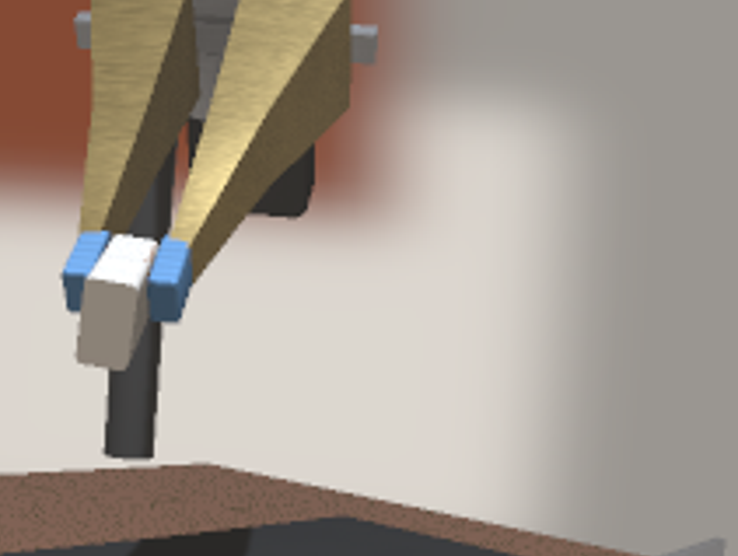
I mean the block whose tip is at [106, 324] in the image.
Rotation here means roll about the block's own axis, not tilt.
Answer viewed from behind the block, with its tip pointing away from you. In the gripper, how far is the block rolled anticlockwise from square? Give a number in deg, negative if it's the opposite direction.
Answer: 6
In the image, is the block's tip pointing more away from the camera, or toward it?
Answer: Toward
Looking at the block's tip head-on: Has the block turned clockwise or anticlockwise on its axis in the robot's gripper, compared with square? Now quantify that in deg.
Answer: Clockwise, 6 degrees
